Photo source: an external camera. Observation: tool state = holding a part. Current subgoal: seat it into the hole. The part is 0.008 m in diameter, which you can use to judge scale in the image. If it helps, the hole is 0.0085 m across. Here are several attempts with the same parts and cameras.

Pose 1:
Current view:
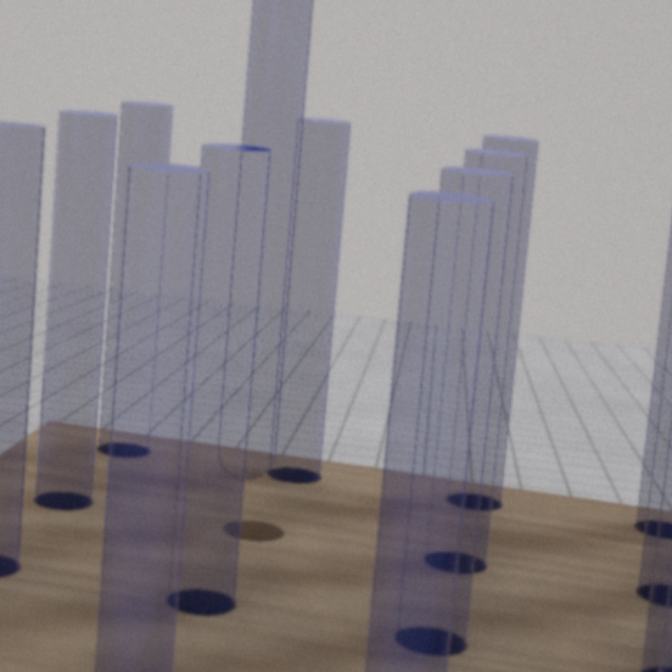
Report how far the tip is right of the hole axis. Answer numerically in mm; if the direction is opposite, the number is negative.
-1.8
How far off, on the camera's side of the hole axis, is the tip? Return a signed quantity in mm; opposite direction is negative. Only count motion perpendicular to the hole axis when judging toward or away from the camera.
-0.7
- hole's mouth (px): x=253, y=530
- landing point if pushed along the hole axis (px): x=240, y=528

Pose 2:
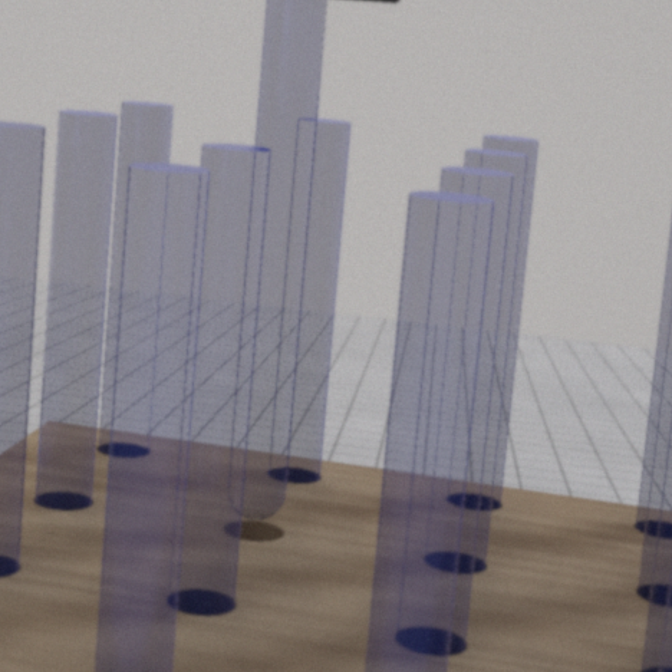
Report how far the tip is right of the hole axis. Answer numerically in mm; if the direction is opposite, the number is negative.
0.0
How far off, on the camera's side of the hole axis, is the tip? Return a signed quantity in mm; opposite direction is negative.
0.0
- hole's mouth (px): x=253, y=530
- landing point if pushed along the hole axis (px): x=253, y=530
